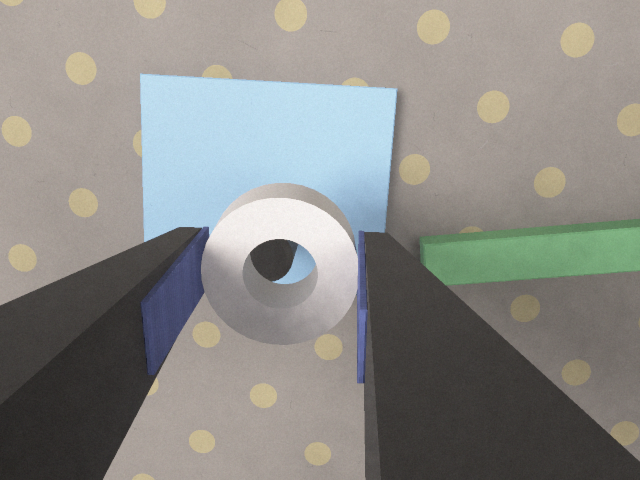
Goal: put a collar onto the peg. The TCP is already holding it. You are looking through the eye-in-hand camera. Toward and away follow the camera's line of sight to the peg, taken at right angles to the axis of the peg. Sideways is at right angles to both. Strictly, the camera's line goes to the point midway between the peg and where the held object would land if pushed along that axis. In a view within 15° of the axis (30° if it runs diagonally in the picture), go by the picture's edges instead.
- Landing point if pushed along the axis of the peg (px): (290, 234)
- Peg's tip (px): (265, 258)
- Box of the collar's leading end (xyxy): [212, 182, 355, 317]
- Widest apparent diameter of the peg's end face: 42 px
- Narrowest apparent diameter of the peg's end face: 40 px
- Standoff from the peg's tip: 17.4 mm
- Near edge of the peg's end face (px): (273, 239)
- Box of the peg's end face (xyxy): [244, 237, 286, 278]
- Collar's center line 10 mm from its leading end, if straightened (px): (279, 264)
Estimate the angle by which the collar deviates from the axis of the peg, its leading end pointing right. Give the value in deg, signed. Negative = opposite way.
-4
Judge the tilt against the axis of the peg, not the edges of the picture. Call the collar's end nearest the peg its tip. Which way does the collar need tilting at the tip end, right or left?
Right
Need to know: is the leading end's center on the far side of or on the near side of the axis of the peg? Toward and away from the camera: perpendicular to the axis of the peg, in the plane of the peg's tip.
Near side
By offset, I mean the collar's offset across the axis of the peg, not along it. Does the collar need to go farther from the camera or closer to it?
Farther from the camera, by 9.1 mm.
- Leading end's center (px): (284, 252)
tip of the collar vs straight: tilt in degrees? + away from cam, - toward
-2°
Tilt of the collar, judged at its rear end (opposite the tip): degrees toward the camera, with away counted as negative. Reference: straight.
-2°
